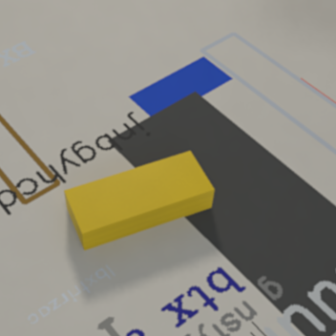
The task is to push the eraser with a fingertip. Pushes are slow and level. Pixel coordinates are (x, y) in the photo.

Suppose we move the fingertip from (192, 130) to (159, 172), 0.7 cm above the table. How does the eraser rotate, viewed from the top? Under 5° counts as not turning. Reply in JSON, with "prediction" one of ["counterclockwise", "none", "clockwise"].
{"prediction": "clockwise"}
